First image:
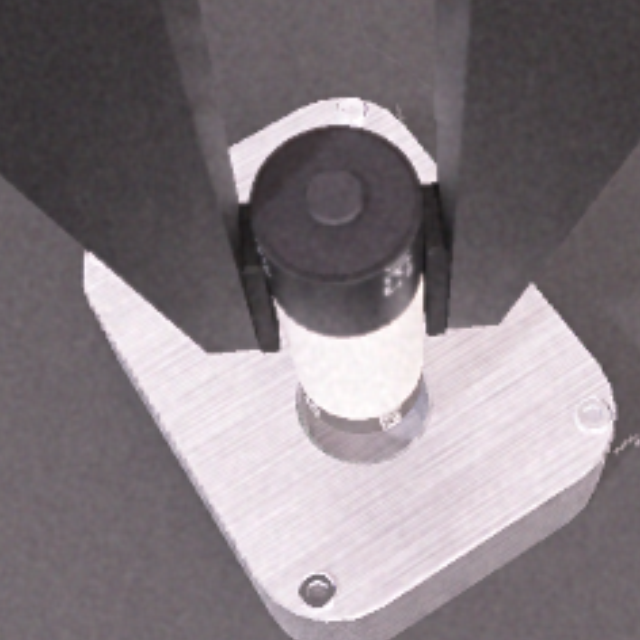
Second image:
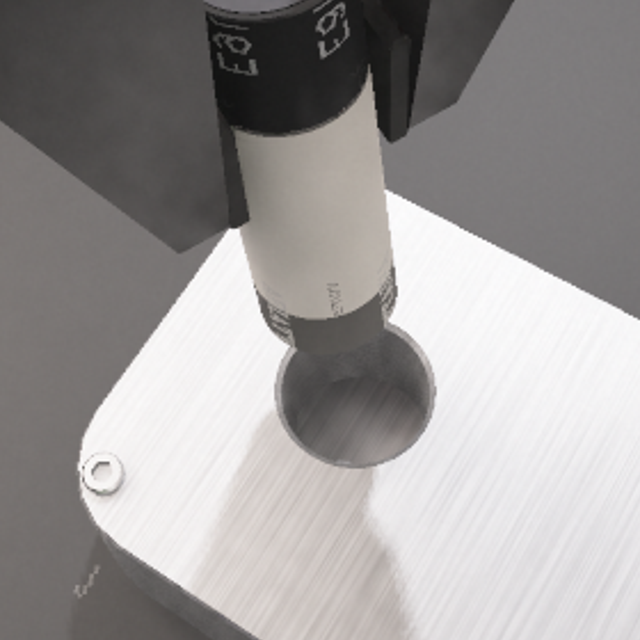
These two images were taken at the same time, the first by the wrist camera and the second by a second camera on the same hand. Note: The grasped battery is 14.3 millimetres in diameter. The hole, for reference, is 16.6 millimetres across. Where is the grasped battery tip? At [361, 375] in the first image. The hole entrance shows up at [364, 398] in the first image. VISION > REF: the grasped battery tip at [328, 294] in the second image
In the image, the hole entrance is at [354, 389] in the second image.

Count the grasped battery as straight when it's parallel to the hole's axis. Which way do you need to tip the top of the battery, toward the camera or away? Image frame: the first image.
away

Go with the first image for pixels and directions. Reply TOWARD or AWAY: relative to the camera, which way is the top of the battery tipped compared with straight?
TOWARD

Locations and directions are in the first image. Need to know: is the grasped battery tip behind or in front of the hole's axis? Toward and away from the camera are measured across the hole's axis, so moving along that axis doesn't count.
In front

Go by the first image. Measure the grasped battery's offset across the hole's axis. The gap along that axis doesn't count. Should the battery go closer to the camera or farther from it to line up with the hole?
Farther
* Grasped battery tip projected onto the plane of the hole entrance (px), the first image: [367, 428]
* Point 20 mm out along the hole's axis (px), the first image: [357, 333]
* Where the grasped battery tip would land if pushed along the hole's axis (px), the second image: [335, 359]
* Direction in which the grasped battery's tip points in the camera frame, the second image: [0.14, 0.63, 0.76]
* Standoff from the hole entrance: 17 mm
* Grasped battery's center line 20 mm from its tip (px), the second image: [305, 180]
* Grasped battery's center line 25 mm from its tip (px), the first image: [350, 303]
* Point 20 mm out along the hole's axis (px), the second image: [347, 314]
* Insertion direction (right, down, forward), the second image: [0.10, 0.55, 0.83]

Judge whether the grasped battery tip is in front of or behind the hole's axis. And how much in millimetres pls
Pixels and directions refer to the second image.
4 mm behind

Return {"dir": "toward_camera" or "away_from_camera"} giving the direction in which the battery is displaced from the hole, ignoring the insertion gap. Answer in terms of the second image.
{"dir": "away_from_camera"}
